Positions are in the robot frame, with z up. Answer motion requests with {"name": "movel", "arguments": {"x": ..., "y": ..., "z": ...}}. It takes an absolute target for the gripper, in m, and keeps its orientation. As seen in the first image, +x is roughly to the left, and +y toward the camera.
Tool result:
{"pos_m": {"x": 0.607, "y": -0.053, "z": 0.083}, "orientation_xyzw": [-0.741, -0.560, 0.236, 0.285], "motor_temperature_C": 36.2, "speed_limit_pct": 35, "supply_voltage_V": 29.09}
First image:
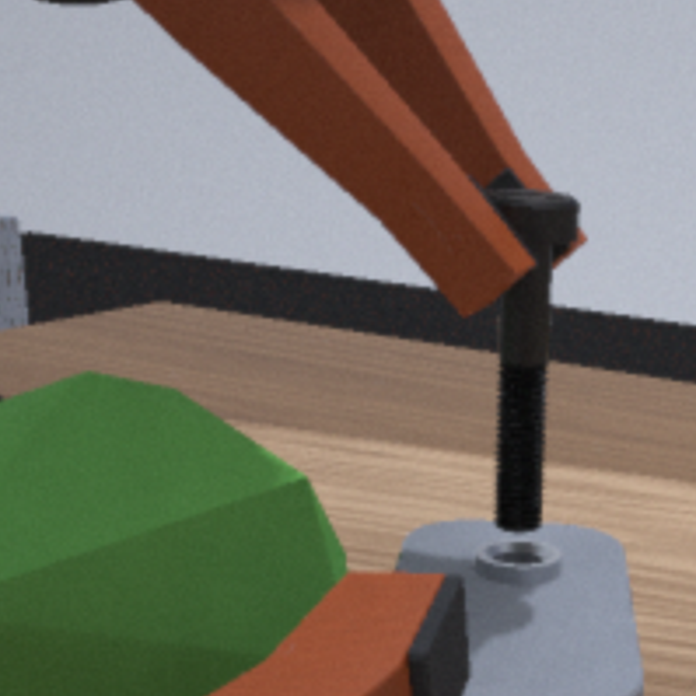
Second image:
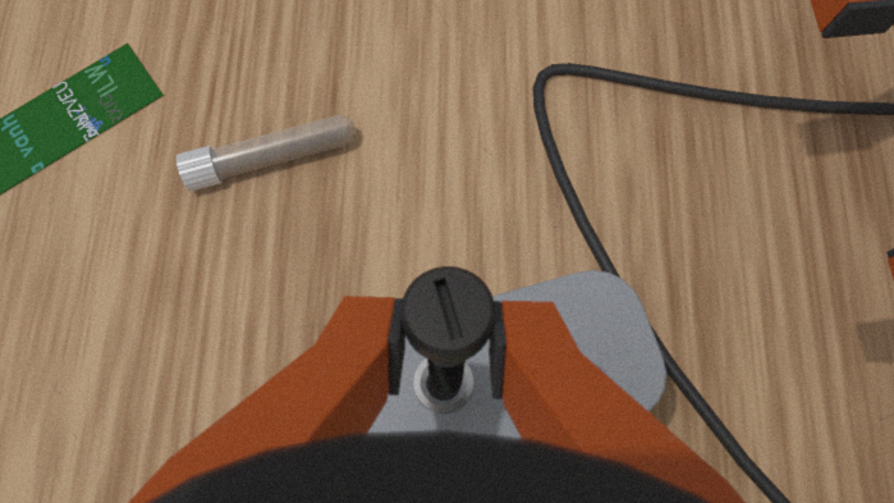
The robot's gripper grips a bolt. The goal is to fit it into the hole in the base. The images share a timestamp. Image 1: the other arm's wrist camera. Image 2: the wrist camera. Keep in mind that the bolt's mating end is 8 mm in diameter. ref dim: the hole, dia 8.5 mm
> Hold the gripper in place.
{"name": "movel", "arguments": {"x": 0.607, "y": -0.053, "z": 0.083}}
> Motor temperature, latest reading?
36.2 C
